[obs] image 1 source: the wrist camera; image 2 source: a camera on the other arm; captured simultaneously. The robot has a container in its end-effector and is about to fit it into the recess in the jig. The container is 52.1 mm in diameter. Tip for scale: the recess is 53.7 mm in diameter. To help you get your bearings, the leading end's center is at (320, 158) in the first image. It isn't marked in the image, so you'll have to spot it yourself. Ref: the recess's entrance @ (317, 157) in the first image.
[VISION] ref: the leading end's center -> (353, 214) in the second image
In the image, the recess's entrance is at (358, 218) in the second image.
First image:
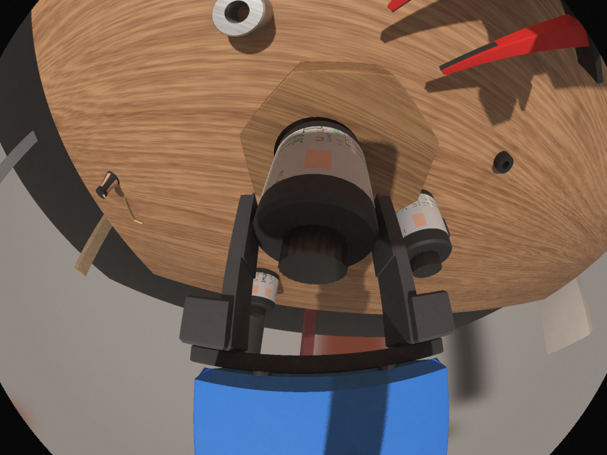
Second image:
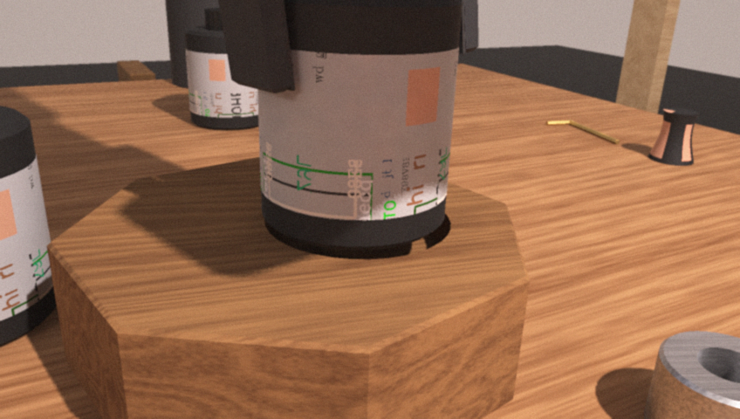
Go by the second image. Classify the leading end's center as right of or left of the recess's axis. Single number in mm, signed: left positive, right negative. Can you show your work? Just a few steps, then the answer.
Leading end at (353, 214), recess at (358, 218)
Gap along the axis ≈ 1.6 mm
Pushed straight in, it lands at (353, 219)
Its miss has a component of 4.7 px left
Scale that way ≈ 3.46 px/mm
Offset = 4.7 / 3.46 = 1.4 mm
Answer: +1.4

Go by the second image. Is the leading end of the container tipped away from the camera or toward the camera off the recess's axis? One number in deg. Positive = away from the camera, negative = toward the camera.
0
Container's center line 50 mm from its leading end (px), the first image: (316, 223)
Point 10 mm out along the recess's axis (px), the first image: (316, 166)
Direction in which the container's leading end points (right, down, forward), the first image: [0.10, -0.77, 0.64]
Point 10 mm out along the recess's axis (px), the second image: (359, 186)
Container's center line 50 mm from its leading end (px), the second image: (358, 35)
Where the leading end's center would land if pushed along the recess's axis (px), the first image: (320, 157)

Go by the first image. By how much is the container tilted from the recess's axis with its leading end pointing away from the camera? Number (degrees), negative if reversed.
0
